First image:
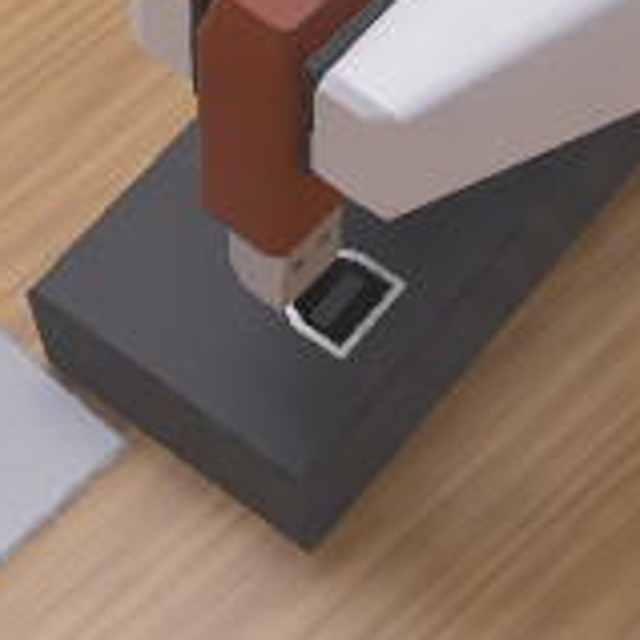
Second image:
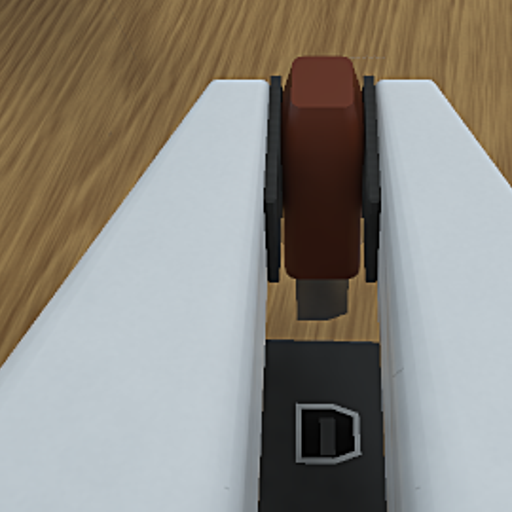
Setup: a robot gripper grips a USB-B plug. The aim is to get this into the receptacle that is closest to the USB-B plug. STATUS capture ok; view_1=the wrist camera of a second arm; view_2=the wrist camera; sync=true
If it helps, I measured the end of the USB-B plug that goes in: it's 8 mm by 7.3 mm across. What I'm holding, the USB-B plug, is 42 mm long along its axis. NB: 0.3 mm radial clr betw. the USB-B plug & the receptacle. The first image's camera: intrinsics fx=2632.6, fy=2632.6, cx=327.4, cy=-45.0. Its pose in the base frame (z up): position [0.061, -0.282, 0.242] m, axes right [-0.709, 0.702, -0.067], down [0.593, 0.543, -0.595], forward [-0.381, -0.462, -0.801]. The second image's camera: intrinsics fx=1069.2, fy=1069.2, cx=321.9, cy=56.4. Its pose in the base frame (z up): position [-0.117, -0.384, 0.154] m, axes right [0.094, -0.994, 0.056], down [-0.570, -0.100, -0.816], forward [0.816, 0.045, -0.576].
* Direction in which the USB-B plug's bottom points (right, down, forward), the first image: [-0.03, 0.62, 0.78]
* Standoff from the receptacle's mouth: 20.1 mm
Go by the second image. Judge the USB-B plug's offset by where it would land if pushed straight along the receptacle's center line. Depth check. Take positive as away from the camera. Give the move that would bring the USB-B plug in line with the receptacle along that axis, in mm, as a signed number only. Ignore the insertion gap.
-8.2
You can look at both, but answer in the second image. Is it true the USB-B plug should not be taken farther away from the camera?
Yes
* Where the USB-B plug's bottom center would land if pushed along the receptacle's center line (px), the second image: [315, 386]
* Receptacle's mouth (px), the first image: [336, 295]
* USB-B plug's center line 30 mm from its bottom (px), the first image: [286, 67]
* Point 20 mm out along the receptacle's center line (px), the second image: [336, 345]
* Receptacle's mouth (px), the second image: [327, 433]
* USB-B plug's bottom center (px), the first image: [279, 262]
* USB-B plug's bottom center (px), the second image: [322, 298]
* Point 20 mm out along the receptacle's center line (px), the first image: [322, 188]
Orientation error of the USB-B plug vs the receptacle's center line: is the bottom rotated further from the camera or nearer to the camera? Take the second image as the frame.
Further
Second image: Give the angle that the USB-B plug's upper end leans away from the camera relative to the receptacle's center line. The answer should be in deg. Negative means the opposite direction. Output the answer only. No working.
-5.3
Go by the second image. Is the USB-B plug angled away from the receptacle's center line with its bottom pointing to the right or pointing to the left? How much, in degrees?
Right, 2.8°
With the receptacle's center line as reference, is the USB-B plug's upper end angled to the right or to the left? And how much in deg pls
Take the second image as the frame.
Left, 2.8°
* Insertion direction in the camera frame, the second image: [-0.06, 0.82, 0.58]
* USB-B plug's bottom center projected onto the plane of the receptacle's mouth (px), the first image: [296, 367]
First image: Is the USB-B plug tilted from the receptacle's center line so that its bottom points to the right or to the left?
Left
